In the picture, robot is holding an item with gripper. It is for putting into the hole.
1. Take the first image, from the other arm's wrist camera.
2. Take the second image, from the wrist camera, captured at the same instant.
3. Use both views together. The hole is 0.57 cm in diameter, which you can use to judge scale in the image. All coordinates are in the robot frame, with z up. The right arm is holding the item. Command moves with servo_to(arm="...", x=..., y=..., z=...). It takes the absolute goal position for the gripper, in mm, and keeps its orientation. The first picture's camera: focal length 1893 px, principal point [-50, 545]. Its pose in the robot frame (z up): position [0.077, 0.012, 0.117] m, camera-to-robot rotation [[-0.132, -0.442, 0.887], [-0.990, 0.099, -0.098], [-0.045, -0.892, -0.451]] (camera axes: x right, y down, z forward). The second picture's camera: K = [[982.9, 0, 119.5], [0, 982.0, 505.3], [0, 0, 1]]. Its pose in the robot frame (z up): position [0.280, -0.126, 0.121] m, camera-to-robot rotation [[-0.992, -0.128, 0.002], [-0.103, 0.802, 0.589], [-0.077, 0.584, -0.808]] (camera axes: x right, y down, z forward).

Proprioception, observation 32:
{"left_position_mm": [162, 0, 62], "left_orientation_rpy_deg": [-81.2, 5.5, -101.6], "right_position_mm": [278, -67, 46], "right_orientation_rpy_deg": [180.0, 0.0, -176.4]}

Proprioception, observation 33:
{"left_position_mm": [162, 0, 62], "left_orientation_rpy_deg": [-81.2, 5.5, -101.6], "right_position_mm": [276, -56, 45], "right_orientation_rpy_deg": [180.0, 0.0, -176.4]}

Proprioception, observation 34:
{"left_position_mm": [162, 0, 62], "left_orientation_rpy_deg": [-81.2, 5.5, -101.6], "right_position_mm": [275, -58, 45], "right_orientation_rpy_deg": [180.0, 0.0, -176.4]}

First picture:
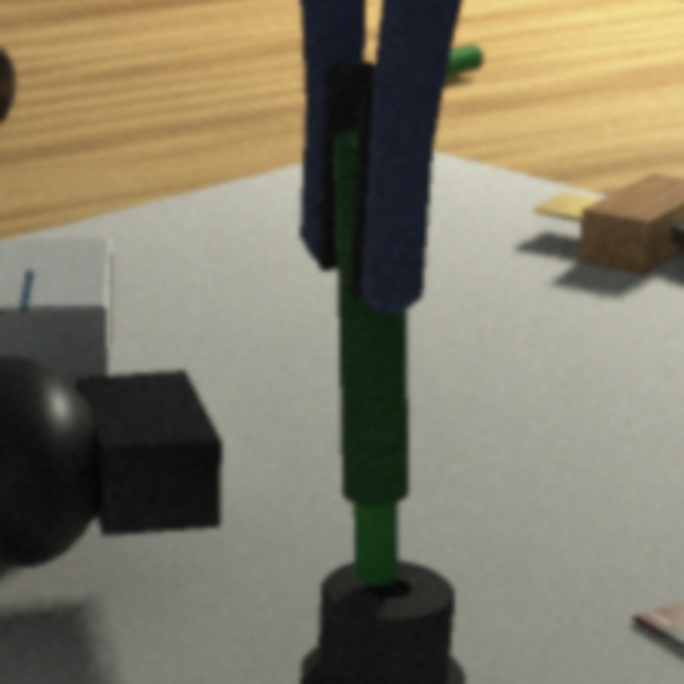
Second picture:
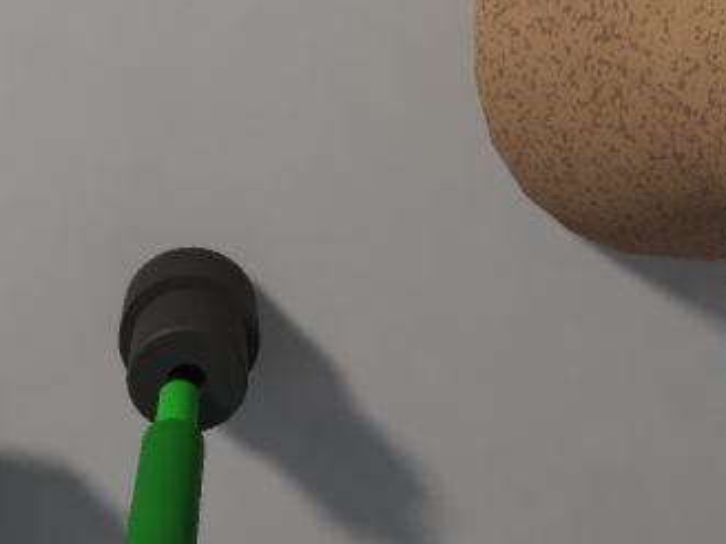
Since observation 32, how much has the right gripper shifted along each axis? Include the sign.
[-3, 9, -1]

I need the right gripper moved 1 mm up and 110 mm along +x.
servo_to(arm="right", x=385, y=-58, z=46)

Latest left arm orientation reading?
[-81.2, 5.5, -101.6]
